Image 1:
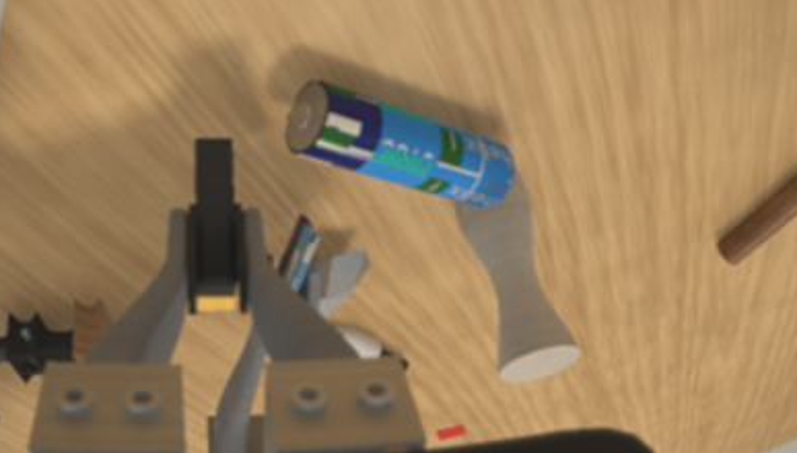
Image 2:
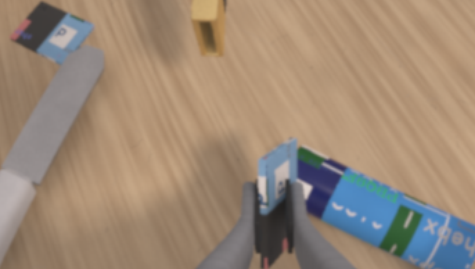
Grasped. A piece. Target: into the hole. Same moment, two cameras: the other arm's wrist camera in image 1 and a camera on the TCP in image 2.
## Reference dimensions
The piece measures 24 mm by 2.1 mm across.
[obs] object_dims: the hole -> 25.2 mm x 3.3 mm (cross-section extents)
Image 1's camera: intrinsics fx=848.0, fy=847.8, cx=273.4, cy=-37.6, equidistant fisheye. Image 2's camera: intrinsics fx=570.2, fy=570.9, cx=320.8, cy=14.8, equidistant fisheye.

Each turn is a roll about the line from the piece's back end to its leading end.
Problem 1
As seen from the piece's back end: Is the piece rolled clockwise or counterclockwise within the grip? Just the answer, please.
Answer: counterclockwise
